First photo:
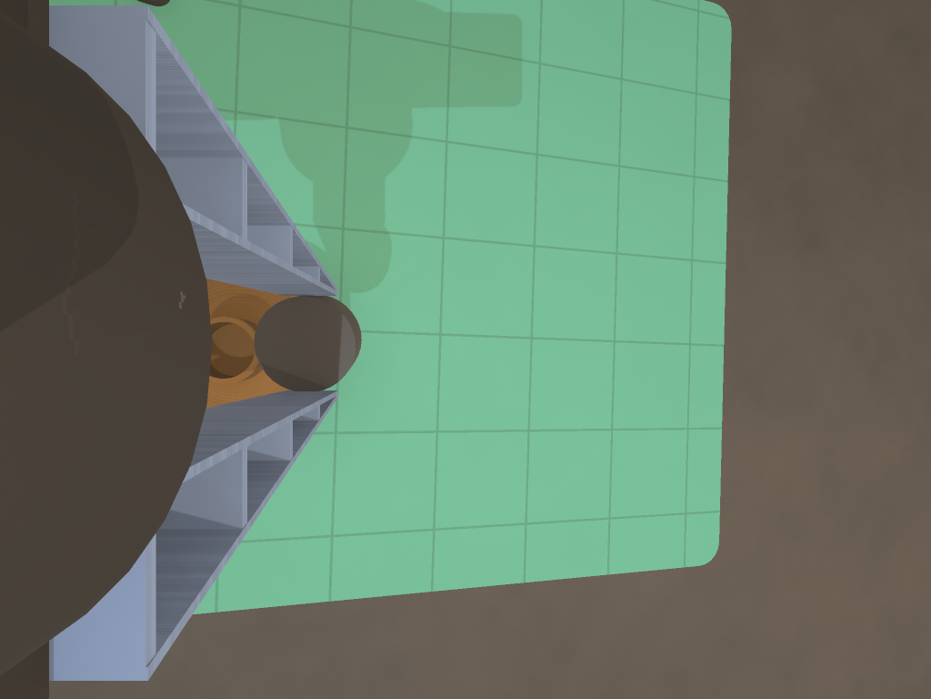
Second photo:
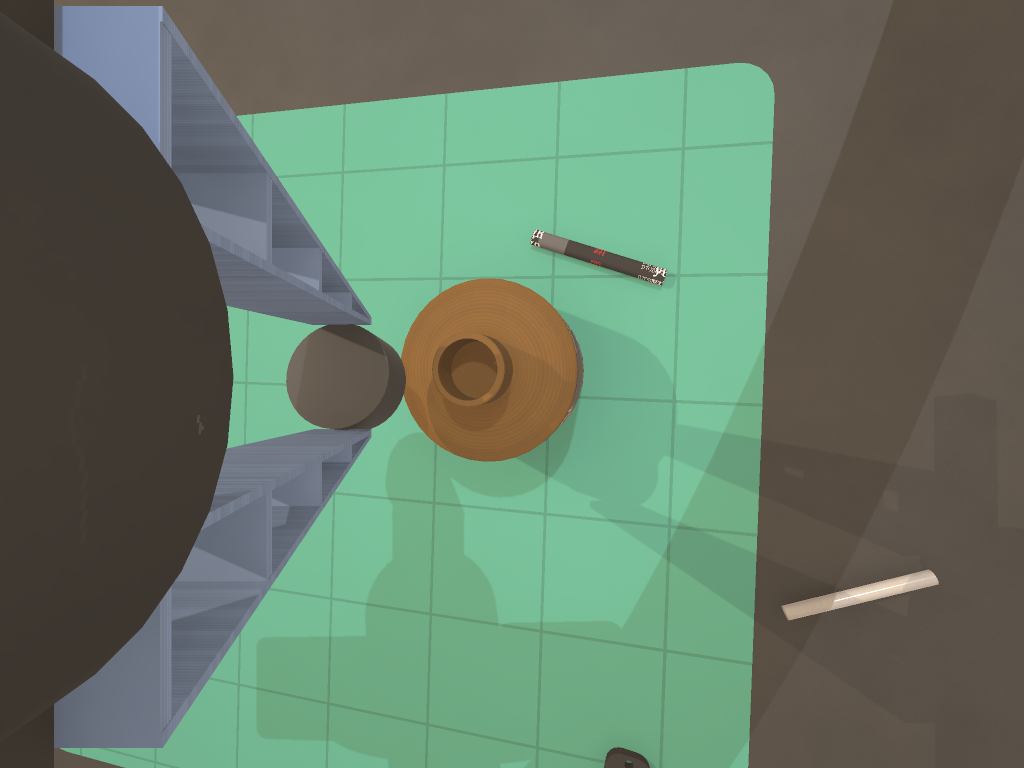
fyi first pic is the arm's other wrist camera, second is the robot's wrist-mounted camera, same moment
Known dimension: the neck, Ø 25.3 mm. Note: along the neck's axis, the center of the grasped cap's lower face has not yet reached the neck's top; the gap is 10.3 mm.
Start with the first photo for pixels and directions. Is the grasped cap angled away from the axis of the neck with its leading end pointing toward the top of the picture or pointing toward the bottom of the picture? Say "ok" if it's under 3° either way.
up
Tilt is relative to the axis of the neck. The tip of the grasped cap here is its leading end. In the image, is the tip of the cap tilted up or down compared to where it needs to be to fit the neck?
up
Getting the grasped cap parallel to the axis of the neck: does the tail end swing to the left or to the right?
right
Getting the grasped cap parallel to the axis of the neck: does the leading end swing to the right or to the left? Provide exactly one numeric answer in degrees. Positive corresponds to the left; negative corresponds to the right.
6
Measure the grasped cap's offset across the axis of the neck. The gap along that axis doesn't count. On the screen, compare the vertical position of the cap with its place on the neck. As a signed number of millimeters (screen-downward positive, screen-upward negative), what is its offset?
-4.4 mm
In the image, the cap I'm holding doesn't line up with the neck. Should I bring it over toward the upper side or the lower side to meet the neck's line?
lower
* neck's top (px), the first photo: (223, 350)
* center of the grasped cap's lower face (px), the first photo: (316, 338)
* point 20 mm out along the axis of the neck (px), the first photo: (201, 350)
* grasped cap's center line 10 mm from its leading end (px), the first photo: (309, 342)
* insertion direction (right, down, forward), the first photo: [-0.21, 0.01, 0.98]
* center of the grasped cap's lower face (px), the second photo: (359, 382)
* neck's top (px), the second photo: (467, 369)
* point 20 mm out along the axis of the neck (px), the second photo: (446, 368)
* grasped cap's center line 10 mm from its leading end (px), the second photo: (344, 377)
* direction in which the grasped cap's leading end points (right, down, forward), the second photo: [0.11, 0.17, 0.98]
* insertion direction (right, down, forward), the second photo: [0.21, -0.01, 0.98]
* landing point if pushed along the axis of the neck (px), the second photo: (375, 382)
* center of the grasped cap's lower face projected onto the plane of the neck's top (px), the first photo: (320, 338)
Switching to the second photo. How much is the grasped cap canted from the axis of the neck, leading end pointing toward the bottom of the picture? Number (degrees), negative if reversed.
10
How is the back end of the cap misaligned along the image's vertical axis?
Tilted up
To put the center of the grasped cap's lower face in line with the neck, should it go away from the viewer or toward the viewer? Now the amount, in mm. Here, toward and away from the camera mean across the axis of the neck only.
toward, 33.5 mm
